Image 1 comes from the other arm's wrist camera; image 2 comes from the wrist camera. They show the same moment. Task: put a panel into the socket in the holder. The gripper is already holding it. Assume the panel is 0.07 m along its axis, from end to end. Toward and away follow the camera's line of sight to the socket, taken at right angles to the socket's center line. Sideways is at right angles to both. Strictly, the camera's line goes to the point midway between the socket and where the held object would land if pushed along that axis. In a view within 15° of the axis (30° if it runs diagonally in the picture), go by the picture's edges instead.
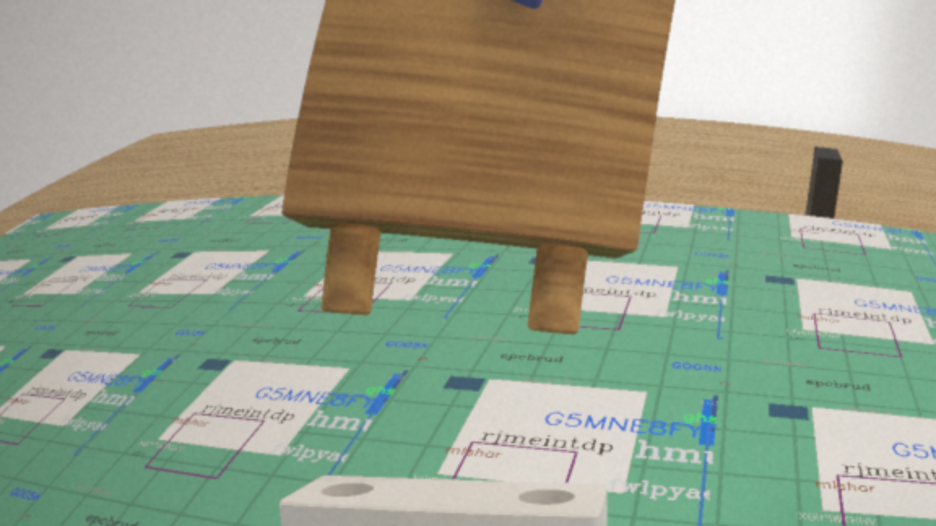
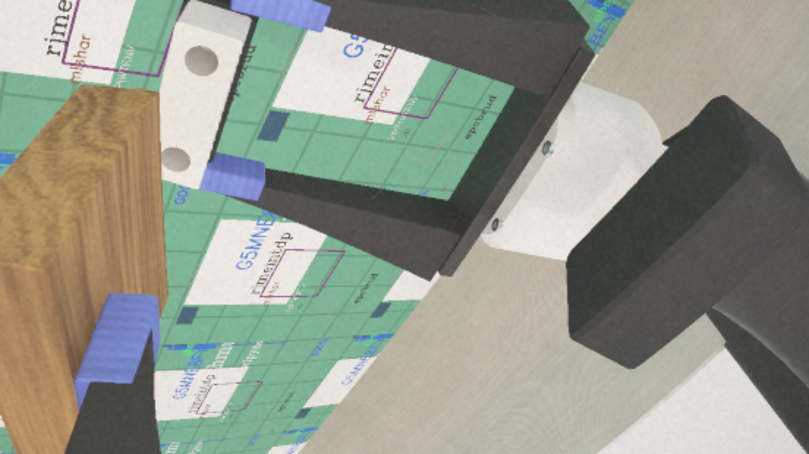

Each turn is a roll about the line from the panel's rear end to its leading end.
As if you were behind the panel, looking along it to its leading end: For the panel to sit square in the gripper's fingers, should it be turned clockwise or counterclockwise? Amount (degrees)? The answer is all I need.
1 degree counterclockwise
